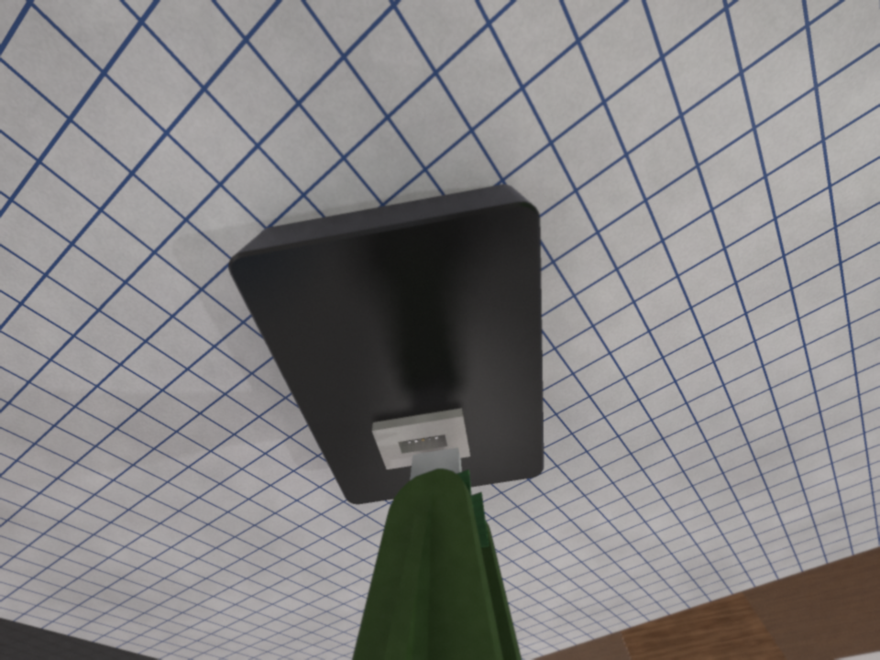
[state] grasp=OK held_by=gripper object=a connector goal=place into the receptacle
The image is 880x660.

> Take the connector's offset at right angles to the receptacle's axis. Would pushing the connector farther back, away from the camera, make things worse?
Yes

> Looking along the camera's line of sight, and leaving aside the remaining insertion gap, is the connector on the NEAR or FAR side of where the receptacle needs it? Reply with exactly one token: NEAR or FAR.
FAR

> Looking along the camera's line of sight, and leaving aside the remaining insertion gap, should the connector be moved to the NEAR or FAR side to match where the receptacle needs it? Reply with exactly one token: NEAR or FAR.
NEAR

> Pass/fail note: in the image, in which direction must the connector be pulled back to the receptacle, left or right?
Left

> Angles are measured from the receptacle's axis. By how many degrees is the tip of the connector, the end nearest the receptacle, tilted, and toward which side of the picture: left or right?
3° to the right

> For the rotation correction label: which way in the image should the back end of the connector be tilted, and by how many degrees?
Right, 3°

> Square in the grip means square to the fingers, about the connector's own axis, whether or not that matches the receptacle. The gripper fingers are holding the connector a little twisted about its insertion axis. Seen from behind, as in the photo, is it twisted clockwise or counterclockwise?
Clockwise

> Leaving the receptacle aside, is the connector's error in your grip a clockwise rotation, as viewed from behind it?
Yes

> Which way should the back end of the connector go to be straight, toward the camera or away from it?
Away from the camera, by 8°.
